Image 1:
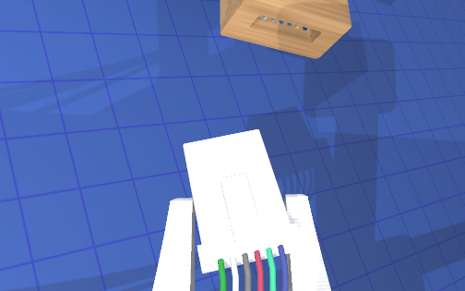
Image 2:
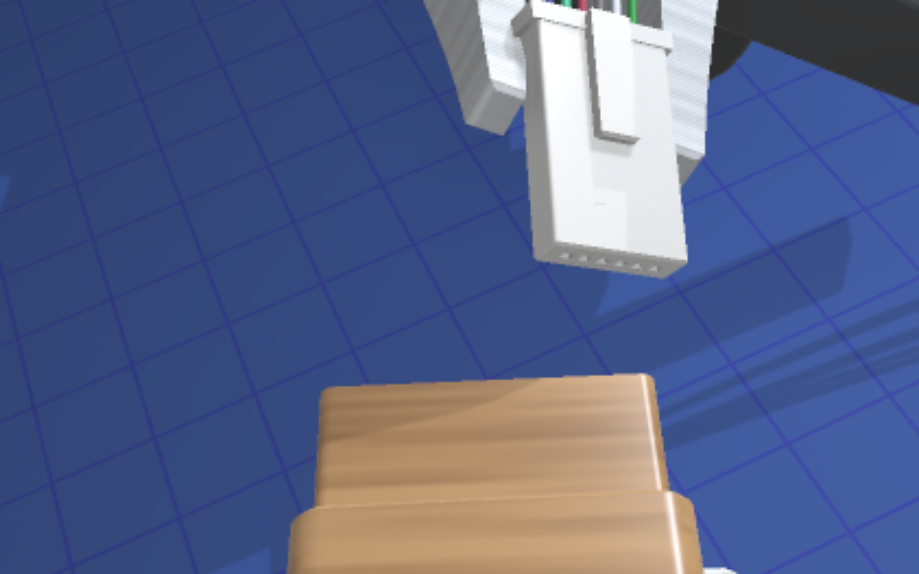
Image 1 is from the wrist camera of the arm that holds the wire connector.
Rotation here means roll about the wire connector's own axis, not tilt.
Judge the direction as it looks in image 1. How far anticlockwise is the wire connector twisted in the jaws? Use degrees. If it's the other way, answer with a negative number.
3

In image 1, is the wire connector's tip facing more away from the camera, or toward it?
Away

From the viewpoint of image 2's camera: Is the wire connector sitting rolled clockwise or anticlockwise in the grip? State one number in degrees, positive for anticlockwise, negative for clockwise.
-3

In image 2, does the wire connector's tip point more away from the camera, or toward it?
Toward

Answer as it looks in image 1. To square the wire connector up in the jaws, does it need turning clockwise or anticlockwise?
Clockwise

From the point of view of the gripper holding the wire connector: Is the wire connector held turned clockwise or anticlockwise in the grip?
Anticlockwise
